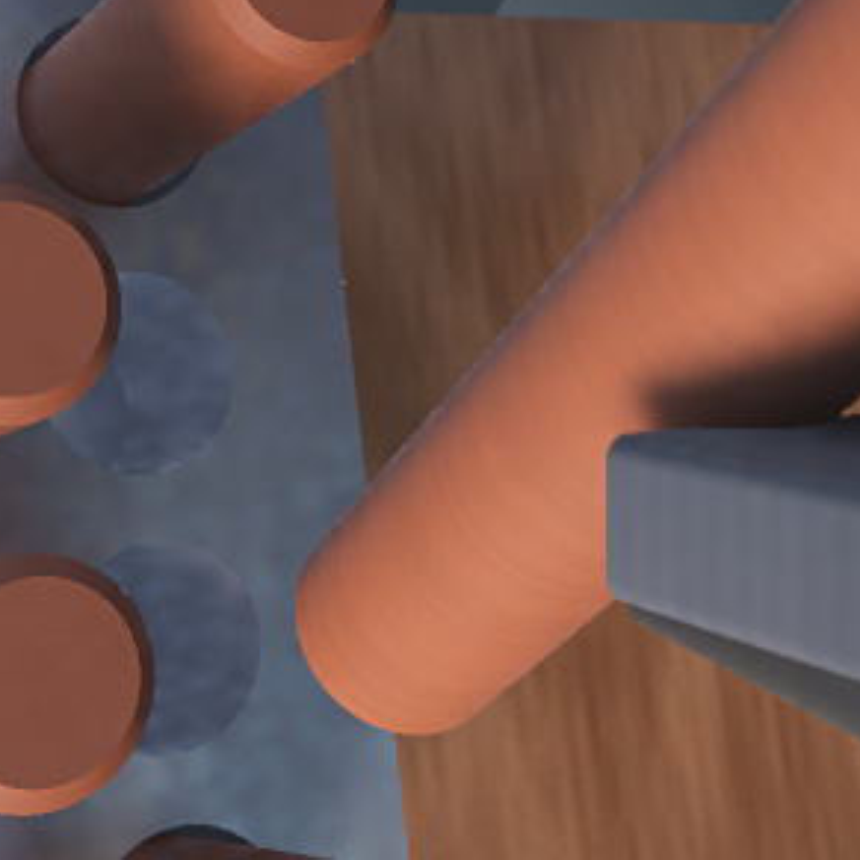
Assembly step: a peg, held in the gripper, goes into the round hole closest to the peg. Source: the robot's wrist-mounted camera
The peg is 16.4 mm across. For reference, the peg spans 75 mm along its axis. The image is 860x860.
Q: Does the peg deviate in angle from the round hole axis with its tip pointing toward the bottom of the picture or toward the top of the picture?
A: down
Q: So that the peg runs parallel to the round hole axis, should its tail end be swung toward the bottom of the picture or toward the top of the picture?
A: down
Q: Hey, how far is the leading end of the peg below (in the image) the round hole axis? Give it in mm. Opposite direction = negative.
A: -0.1
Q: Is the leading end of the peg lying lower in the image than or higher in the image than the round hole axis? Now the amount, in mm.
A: higher, 0.1 mm
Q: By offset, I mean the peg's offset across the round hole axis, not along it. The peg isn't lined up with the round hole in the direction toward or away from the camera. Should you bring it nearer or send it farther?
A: Nearer
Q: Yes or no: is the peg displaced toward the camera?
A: No
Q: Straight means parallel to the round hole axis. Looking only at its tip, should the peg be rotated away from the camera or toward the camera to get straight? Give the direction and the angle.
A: Toward the camera, 1.6°
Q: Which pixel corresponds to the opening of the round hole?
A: [163, 647]
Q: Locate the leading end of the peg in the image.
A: [395, 629]
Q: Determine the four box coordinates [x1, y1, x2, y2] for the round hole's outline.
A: [60, 540, 260, 756]
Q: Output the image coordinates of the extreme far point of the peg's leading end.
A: [477, 622]
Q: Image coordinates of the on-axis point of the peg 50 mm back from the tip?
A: [755, 279]
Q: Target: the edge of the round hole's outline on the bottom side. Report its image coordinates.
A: [166, 756]
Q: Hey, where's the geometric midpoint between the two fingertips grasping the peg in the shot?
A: [767, 174]
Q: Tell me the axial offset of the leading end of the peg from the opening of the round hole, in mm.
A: 43.2 mm
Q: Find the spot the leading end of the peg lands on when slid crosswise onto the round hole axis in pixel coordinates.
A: [375, 632]
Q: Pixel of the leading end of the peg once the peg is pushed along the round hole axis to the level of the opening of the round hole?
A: [180, 644]
